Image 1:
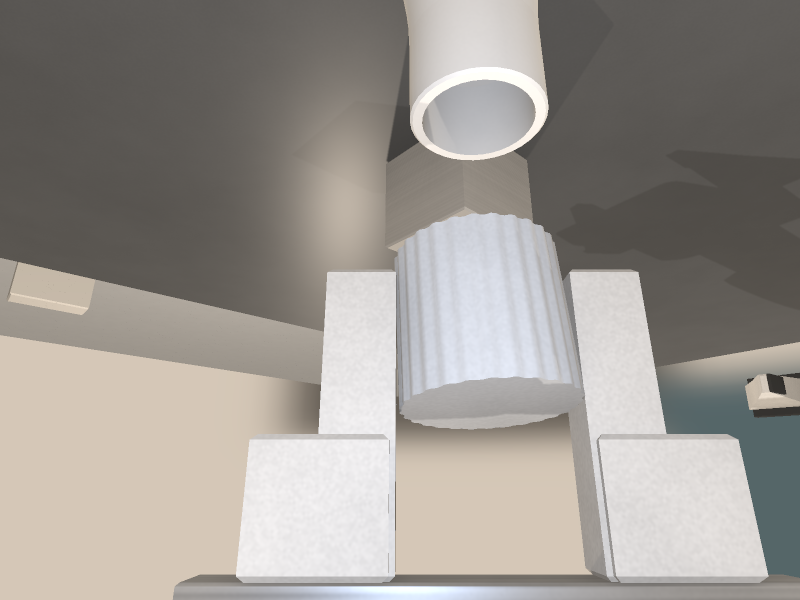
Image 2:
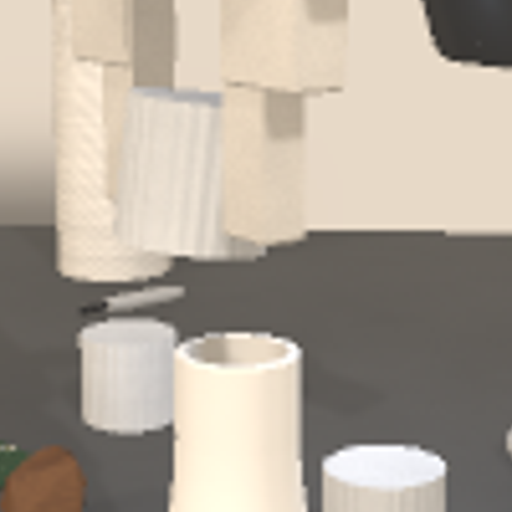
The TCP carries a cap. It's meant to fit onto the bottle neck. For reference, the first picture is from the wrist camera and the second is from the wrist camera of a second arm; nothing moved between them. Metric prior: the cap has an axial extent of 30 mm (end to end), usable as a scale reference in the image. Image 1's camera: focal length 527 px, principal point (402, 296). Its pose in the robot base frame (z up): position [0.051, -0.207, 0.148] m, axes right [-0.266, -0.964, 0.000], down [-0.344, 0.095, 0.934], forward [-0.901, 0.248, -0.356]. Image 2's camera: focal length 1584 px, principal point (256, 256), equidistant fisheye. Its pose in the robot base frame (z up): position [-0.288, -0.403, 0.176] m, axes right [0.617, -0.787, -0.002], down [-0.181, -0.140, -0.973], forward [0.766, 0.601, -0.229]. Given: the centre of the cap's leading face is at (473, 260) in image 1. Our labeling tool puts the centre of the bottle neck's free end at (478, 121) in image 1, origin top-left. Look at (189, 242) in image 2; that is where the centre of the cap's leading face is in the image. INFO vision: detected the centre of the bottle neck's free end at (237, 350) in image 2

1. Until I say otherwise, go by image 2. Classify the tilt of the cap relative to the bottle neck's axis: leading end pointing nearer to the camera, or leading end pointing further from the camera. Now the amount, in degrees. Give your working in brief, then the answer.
If it were straight, the cap would be seen about 77° from end-on
It's seen about 80° from end-on
Its tail end leans 80 - 77 = 3° further from the camera, so its leading end points nearer to the camera
Answer: nearer, 3°

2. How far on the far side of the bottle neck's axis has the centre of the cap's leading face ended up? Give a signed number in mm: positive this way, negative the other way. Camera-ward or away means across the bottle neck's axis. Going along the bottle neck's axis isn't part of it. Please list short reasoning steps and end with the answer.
Image 2: leading end at (189, 242), bottle neck at (237, 350)
Image 1: leading end at (473, 260), bottle neck at (478, 121)
Let g be the gap along the axis, d the offset away from image 2's camera, and s the offset to the right in image 2
s ≈ -9.8 mm
In image 2 it looks 22.3 mm out along the axis: 0.96 g + 0.29 d = 22.3
In image 1 it looks -2.7 mm across the axis (right is positive): -0.71 d + 0.71 s = -2.7
Solving: g = 25.0 mm, d = -6.0 mm
Answer: -6.0

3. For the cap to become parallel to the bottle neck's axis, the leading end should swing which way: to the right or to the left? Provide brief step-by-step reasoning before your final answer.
Leading end at (189, 242)
20 mm back along its center line: (200, 146)
If it were straight, that would be at (188, 146)
The difference has a component of 11.5 px to the right
At about 4.91 px/mm, that's 11.5 / 4.91 = 2.3 mm
Its tail end leans asin(2.3 / 20) = 7° that way, so its leading end points to the left
Answer: right
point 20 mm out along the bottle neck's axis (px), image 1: (483, 209)
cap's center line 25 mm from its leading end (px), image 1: (487, 379)
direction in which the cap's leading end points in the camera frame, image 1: [-0.03, -0.88, 0.46]
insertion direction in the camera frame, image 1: [0.00, -0.93, 0.36]
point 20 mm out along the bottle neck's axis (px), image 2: (236, 259)
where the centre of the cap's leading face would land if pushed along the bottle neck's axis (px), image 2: (191, 358)
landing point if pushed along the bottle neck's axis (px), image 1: (468, 156)

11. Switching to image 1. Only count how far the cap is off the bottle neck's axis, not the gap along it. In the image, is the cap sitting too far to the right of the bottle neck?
No
